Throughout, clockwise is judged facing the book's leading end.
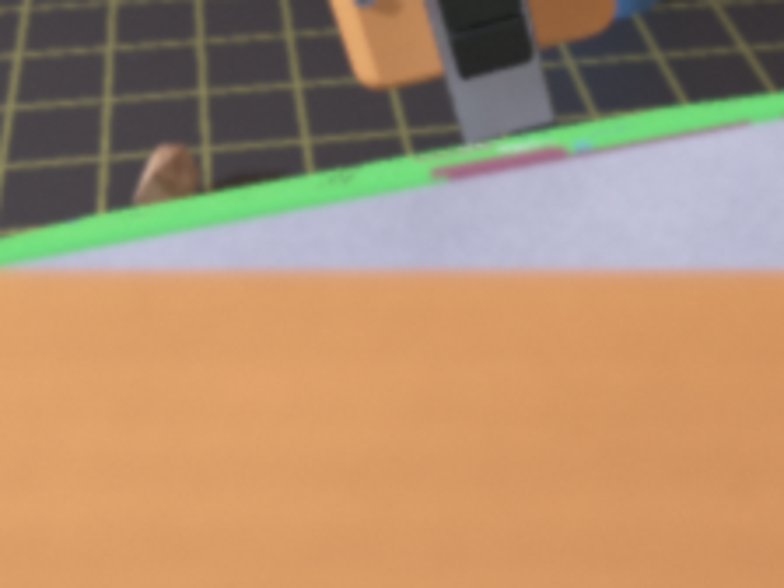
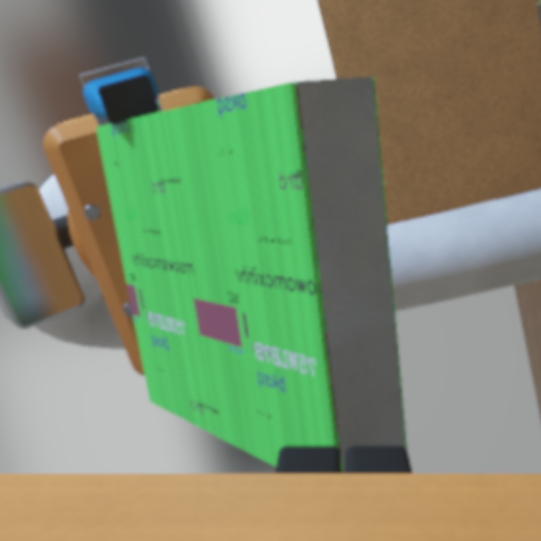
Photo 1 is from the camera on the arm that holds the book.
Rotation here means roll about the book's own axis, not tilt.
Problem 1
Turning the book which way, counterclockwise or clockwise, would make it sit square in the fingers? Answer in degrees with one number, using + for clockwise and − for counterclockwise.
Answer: -11

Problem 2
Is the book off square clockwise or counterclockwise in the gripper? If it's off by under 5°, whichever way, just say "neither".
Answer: clockwise
